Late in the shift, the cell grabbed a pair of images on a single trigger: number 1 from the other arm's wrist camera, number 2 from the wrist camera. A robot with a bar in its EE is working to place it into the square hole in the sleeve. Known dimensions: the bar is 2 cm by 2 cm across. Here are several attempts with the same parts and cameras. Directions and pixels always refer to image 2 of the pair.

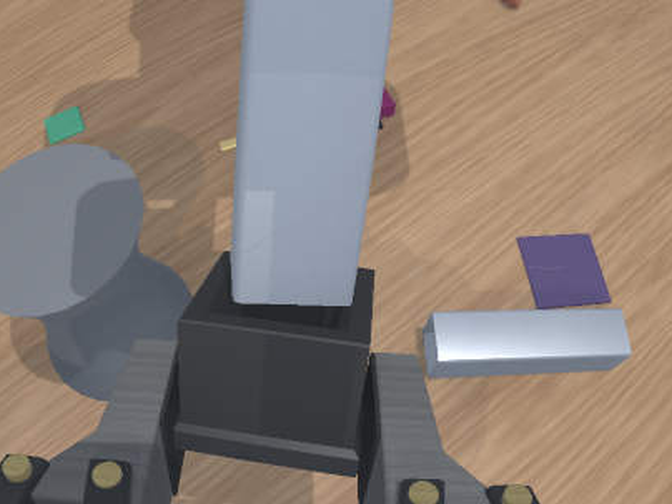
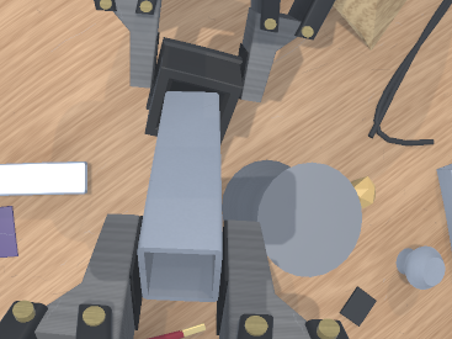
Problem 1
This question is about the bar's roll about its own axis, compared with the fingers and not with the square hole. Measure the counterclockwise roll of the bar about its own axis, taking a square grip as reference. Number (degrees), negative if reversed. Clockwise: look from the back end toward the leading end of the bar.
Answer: 2
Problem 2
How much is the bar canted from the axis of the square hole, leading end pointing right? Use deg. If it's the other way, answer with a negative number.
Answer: 1
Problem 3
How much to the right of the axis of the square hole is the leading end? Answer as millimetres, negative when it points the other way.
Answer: 0.0
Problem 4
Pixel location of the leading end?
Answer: [191, 114]

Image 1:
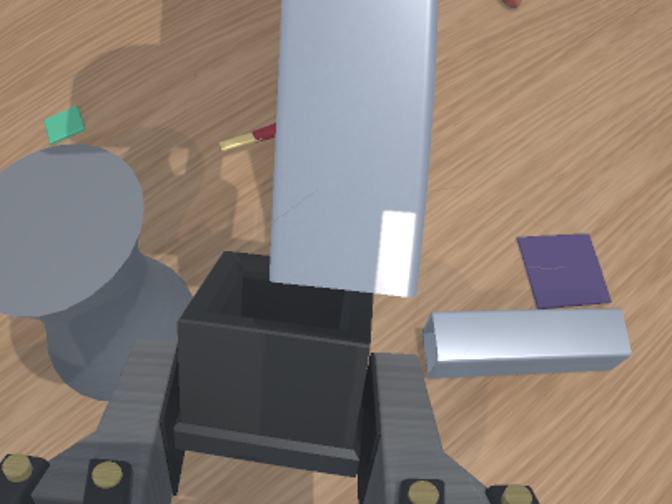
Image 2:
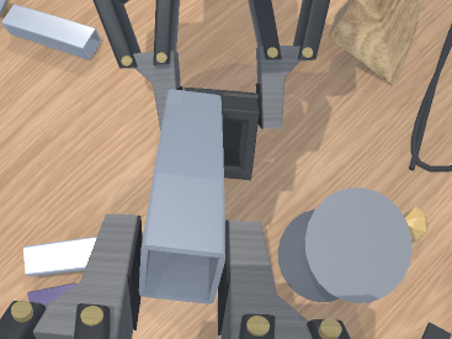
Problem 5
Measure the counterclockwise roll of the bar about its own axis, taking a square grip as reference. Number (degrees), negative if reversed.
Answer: -5
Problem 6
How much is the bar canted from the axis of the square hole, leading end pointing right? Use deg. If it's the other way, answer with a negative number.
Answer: -4
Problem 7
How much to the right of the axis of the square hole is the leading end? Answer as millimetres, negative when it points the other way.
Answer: -12.0
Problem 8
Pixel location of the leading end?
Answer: [191, 114]

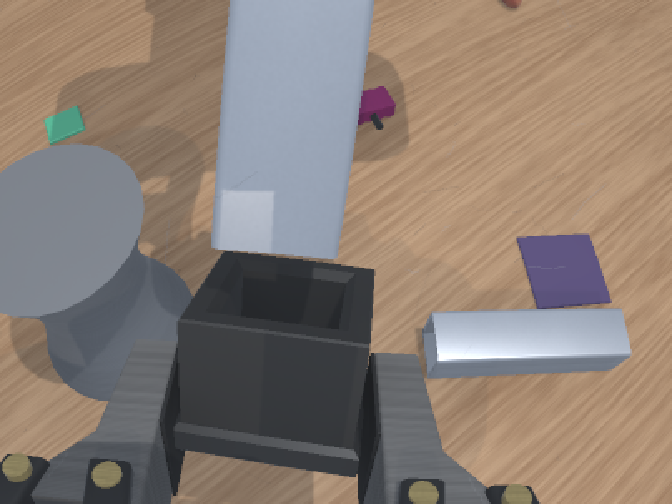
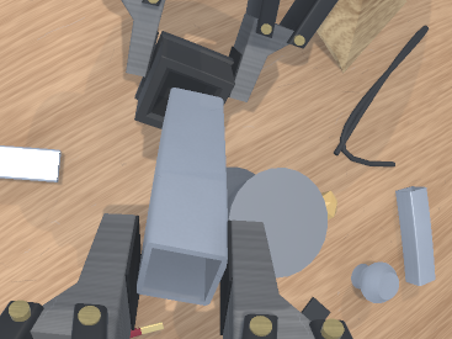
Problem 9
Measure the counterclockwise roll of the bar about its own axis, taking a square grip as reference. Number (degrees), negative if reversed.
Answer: -11
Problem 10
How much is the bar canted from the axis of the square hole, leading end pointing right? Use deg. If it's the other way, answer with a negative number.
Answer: 3
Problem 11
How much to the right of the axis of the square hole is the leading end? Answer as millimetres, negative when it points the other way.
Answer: 3.3
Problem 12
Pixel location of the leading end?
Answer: [191, 114]

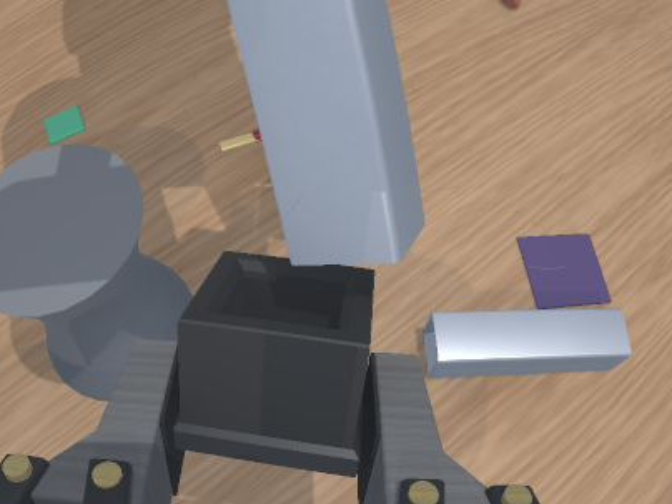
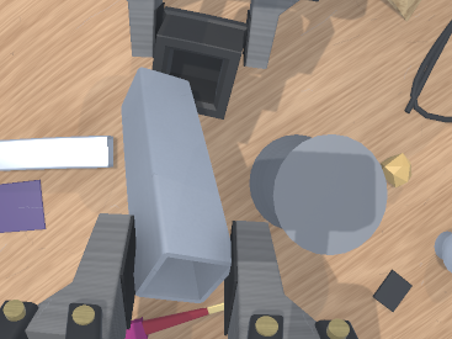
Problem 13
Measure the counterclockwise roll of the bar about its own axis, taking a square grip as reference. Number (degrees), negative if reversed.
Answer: -24
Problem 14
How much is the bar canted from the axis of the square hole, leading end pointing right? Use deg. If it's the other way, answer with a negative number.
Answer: -16
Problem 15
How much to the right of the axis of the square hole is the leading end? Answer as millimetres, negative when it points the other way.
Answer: -11.4
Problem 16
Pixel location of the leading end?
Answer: [154, 95]

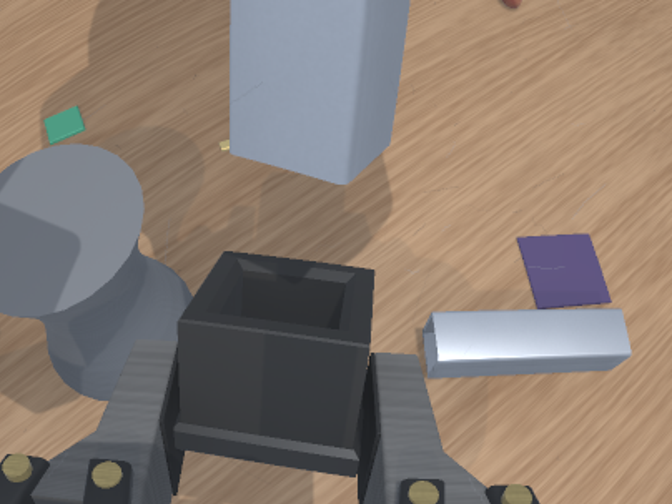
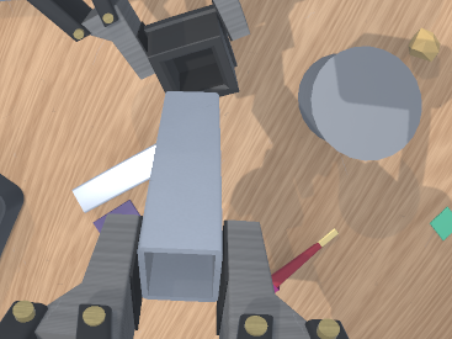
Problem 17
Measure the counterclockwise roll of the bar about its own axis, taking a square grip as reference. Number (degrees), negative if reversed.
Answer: 1
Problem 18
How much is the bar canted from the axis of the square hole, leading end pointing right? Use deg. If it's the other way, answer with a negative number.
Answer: 4
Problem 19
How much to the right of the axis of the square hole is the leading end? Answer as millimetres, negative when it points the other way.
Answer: -2.8
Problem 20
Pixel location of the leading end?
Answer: [191, 114]
